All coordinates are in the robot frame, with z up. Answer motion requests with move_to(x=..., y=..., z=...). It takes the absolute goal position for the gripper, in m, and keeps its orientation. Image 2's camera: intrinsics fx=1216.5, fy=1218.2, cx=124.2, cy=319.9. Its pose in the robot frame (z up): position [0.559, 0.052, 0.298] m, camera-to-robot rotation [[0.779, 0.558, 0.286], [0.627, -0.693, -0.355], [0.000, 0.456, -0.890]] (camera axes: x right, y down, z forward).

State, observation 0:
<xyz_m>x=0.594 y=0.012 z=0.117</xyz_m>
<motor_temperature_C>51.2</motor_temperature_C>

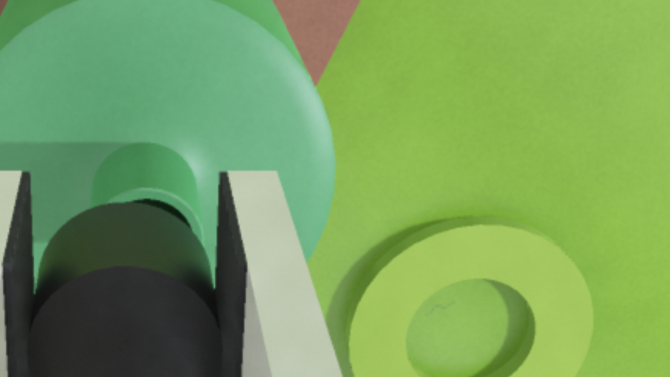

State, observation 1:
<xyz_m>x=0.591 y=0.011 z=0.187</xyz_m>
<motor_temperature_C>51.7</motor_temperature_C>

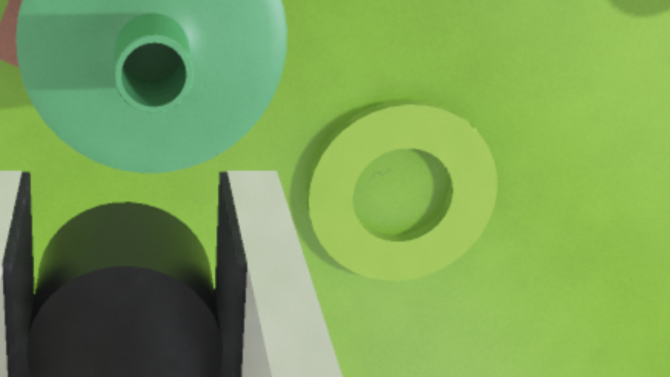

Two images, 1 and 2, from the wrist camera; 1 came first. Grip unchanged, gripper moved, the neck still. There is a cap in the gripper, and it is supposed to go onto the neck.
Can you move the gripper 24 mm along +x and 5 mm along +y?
move_to(x=0.615, y=0.016, z=0.187)
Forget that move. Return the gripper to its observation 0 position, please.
move_to(x=0.594, y=0.012, z=0.117)
